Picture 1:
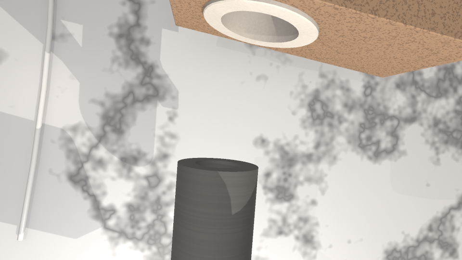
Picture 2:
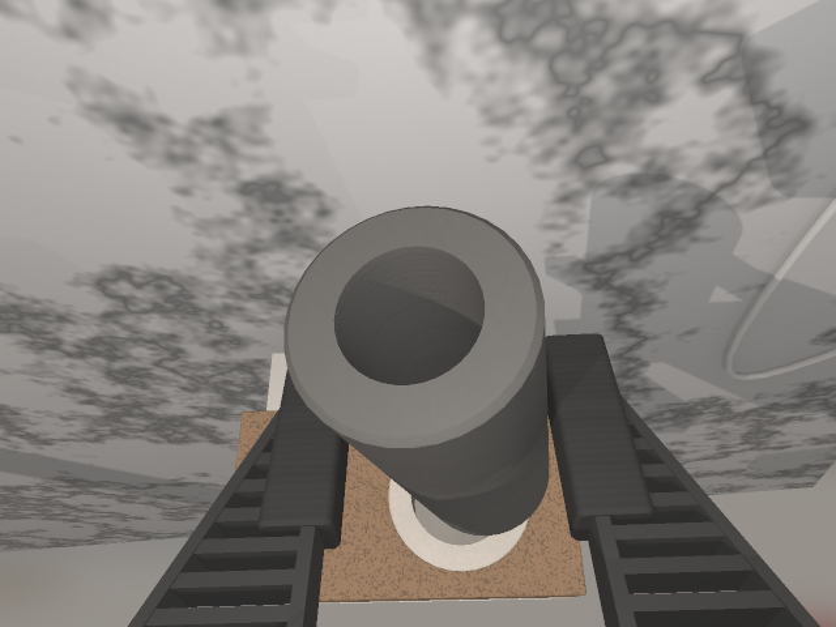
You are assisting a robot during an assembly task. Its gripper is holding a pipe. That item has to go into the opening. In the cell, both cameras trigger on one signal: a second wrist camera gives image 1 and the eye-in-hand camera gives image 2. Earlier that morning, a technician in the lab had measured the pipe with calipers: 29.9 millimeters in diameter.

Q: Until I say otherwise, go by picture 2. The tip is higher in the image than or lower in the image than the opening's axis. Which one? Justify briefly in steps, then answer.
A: Tip at (482, 465), opening at (459, 492)
Gap along the axis ≈ 53.4 mm
Pushed straight in, it lands at (476, 504)
Its miss has a component of 11.6 px toward the bottom of the picture
Scale that way ≈ 3.39 px/mm
Offset = 11.6 / 3.39 = 3.4 mm
So: Lower
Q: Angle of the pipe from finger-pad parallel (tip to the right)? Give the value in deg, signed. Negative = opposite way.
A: 8
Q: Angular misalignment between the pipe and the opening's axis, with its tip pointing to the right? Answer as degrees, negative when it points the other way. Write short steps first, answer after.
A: Tip at (482, 465)
50 mm back along its center line: (448, 396)
If it were straight, that would be at (493, 393)
The difference has a component of 44.9 px to the left
At about 6.54 px/mm, that's 44.9 / 6.54 = 6.9 mm
Its rear end leans asin(6.9 / 50) = 8° that way, so its tip points to the right
So: 8
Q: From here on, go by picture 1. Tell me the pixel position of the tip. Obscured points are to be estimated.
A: (218, 163)
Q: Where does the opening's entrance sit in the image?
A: (259, 28)
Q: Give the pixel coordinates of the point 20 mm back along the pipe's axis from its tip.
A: (214, 216)
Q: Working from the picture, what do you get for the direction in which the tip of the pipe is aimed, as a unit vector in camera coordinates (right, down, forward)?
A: [0.08, -1.00, -0.04]
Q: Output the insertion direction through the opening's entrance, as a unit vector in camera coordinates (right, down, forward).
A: [0.21, -0.98, -0.02]
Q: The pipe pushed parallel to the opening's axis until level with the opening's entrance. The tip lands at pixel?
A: (248, 22)
